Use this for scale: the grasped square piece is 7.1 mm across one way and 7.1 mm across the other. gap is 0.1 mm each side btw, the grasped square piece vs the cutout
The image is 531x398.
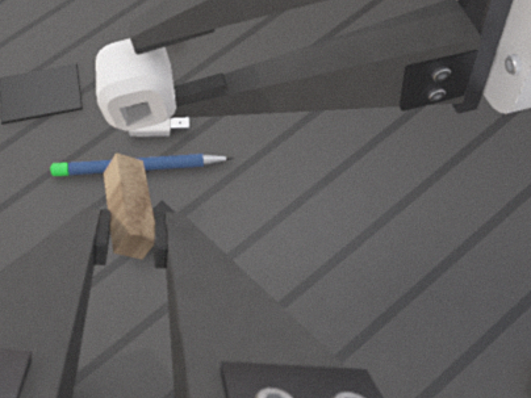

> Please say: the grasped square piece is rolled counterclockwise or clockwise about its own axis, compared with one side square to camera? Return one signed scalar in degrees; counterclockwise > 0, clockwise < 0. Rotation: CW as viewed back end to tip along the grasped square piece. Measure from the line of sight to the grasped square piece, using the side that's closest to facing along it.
-32
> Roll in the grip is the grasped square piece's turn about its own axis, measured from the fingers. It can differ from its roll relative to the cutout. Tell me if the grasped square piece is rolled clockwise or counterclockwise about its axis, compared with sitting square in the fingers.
Clockwise
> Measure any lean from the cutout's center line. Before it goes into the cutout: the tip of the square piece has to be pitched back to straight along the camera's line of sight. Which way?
Toward the lens
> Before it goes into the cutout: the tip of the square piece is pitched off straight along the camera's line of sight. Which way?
Away from the lens
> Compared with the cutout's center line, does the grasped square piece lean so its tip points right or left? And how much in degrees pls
4° left
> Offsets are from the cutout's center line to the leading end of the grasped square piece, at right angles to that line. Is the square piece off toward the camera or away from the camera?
away from the camera
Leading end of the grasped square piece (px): [123, 166]
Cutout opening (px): [137, 114]
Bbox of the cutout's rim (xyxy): [118, 101, 154, 126]
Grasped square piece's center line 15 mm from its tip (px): [130, 212]
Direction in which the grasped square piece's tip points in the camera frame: [-0.11, -0.71, 0.69]
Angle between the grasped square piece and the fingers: 28°
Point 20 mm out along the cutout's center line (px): [142, 179]
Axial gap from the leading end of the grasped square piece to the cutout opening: 13.9 mm
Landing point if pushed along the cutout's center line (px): [120, 122]
